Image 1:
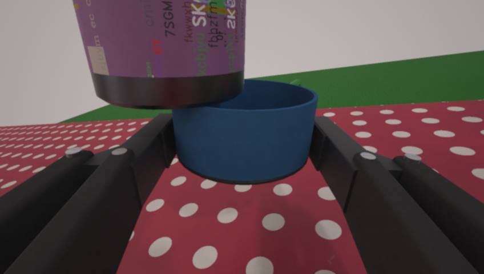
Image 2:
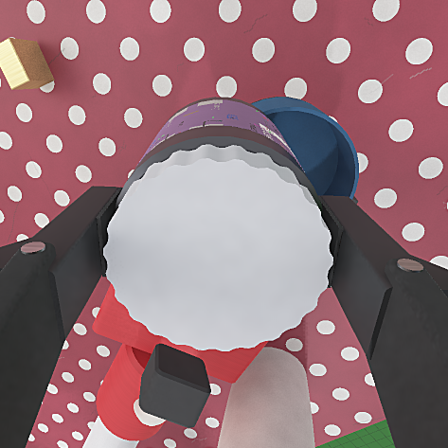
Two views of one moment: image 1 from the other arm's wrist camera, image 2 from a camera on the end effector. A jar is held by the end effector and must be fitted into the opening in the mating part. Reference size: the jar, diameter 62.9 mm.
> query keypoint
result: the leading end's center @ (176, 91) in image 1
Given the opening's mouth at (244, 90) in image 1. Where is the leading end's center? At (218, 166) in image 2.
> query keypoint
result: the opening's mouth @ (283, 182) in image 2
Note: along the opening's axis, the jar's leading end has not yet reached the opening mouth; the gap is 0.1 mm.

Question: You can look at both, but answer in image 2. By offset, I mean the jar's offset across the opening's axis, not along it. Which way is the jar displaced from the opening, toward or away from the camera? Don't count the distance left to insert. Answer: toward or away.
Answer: toward
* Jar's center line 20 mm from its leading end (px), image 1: (171, 44)
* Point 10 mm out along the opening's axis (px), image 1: (244, 69)
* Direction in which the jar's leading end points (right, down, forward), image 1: [-0.02, 0.92, 0.40]
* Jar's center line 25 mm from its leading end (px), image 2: (218, 185)
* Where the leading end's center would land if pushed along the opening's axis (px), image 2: (218, 165)
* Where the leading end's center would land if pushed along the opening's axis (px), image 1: (176, 91)
